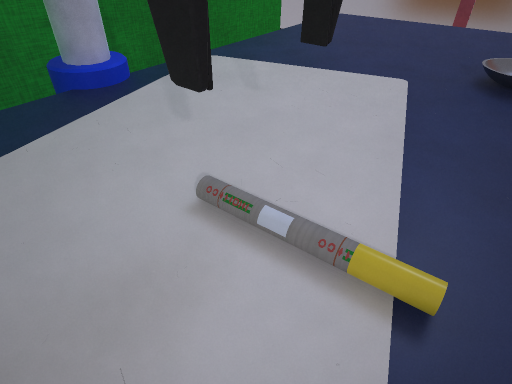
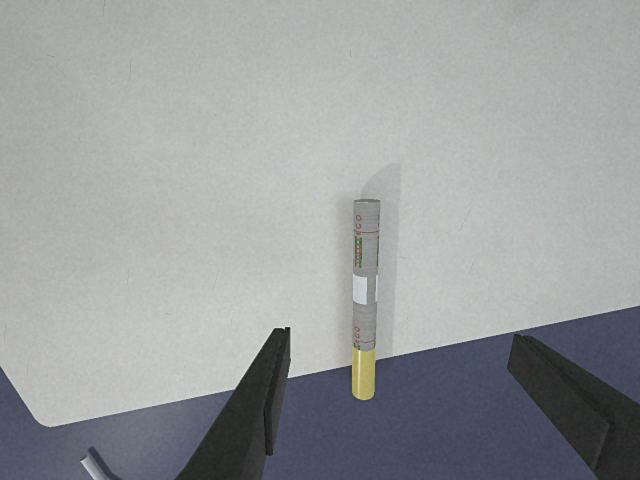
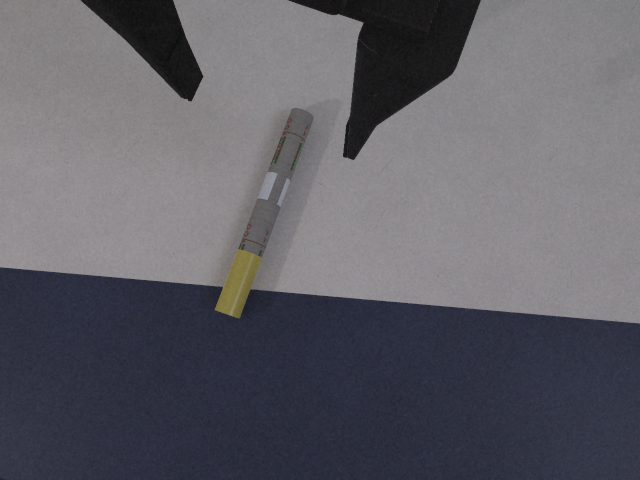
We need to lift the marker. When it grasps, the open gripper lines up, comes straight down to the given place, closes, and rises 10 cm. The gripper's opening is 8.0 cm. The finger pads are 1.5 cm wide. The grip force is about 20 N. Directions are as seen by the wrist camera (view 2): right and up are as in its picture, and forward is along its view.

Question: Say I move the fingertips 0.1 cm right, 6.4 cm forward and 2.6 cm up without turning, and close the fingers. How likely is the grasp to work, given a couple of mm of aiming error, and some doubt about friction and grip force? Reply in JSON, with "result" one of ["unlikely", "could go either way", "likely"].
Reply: {"result": "unlikely"}

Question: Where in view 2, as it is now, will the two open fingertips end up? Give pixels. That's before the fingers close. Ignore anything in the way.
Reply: (303, 261) and (439, 264)
